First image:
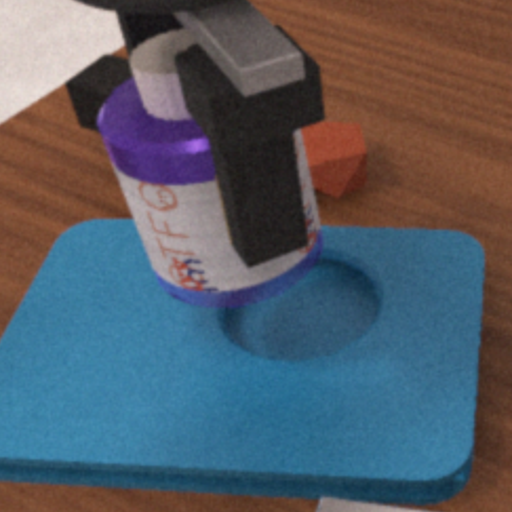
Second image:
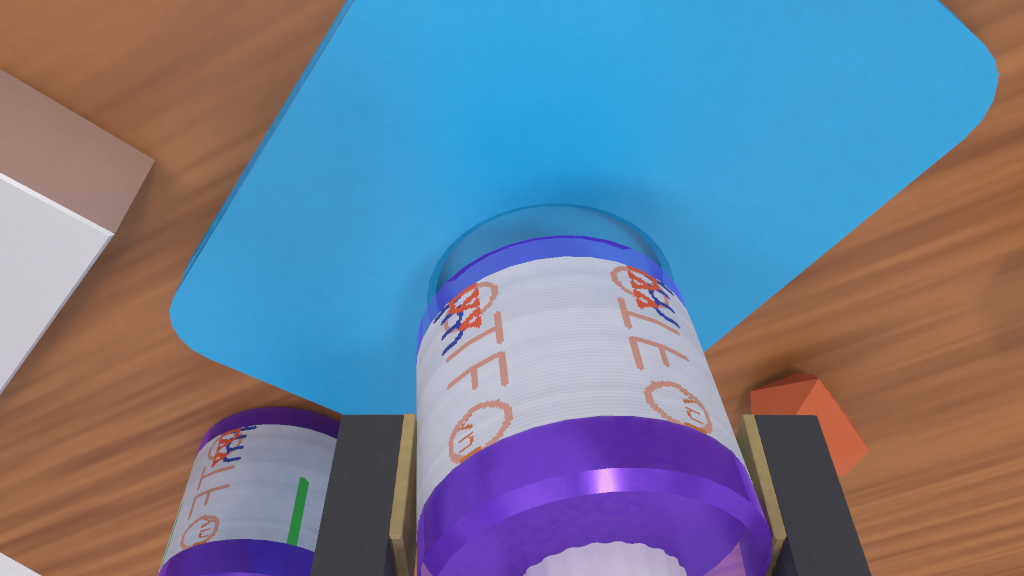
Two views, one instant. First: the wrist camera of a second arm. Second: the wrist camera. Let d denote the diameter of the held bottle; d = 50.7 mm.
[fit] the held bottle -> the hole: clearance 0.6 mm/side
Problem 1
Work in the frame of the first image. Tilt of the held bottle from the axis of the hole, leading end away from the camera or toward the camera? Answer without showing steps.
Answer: toward
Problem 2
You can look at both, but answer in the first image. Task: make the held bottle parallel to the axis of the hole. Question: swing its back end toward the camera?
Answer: yes
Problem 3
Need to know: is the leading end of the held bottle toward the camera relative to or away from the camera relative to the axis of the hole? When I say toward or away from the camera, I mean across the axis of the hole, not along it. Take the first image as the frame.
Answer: toward
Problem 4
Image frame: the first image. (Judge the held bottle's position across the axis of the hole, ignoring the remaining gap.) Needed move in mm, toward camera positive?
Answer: -6.4 mm
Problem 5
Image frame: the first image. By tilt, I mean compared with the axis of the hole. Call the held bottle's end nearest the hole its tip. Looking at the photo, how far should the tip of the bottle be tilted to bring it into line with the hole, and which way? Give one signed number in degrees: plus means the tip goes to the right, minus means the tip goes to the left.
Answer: -3°
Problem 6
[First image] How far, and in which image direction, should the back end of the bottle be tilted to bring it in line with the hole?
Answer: 3° to the right
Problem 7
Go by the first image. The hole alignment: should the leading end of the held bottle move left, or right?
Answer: right
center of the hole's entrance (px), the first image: (300, 300)
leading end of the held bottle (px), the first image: (241, 257)
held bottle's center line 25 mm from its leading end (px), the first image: (220, 186)
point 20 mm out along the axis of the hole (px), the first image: (291, 254)
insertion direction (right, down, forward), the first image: [0.03, 0.66, 0.75]
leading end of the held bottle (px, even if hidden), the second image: (551, 338)
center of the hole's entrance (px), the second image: (550, 304)
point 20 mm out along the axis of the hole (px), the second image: (555, 369)
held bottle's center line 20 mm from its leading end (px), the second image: (566, 418)
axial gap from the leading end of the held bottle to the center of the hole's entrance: 27.6 mm
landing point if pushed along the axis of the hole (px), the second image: (544, 246)
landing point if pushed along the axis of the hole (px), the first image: (256, 322)
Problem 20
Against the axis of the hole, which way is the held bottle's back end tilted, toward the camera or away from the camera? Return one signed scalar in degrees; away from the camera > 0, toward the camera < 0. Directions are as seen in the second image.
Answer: -1
